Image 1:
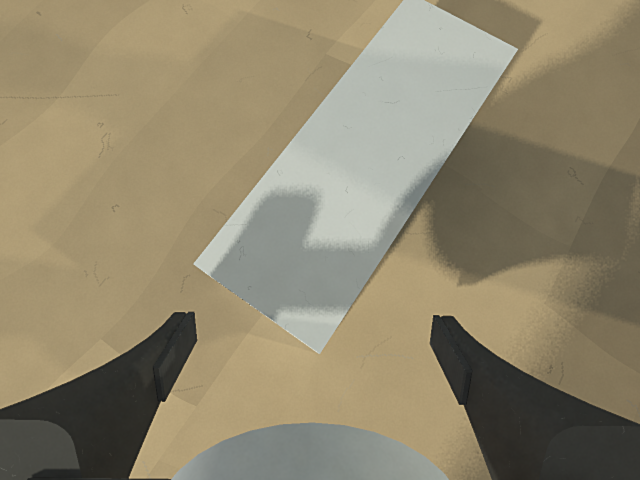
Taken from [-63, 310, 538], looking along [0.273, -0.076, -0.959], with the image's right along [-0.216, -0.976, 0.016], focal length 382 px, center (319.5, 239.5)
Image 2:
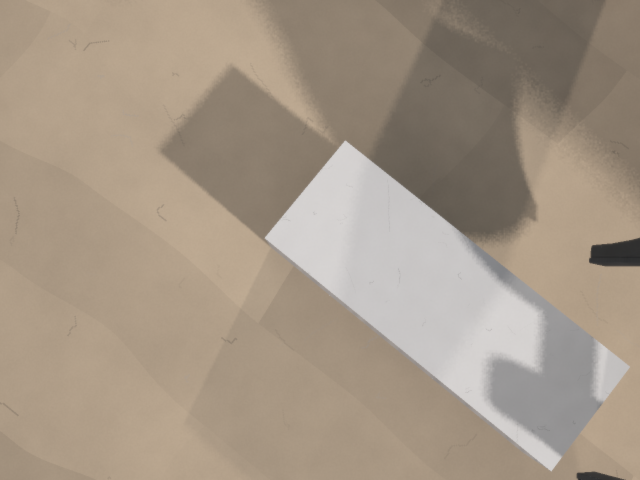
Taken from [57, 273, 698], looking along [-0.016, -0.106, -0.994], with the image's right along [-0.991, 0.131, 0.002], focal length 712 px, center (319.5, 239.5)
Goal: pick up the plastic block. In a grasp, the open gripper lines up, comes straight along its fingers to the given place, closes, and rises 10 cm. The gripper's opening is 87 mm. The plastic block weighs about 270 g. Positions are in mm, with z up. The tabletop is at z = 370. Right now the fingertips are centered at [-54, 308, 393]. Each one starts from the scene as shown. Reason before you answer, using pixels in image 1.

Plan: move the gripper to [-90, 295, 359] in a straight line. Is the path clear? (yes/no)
Path of the gripper's tip: [314, 327] to [362, 408]
Height above the table: 23 mm to -11 mm
After 30 mm, a finger hits the table at [232, 388].
Answer: no

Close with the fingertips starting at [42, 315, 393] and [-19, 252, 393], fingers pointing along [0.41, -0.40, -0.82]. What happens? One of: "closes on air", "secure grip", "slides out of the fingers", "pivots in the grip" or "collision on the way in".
Open fingertips: [253, 110] and [430, 209]
Their height above the table: 23 mm
Way in: clear.
The fingers overlap it by 24 mm from their tips.
Width at the pads: 53 mm
Once gripped, the pads press on it head-on.
Weight: about 270 g
Center of mass: [364, 169]
The pads can hold that.
Answer: secure grip

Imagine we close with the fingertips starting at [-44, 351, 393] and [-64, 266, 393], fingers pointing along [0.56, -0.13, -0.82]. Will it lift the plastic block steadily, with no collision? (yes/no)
Open fingertips: [196, 325] and [430, 329]
Their height above the table: 23 mm
Way in: clear.
The fingers overlap it by 19 mm from their tips.
They meet a corner or a slope.
That's too steep for friction to hold.
Answer: no

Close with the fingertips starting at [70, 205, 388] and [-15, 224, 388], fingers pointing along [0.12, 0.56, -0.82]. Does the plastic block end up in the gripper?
Open fingertips: [465, 30] and [487, 193]
Their height above the table: 18 mm
Way in: clear.
The fingers overlap it by 23 mm from their tips.
They meet a corner or a slope.
That's too steep for friction to hold.
Answer: No.

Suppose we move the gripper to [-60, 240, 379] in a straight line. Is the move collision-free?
Path of the gripper's tip: [314, 327] to [477, 305]
Height above the table: 23 mm to 9 mm
After 21 mm, a finger hits the plastic block at [251, 305].
Answer: No.
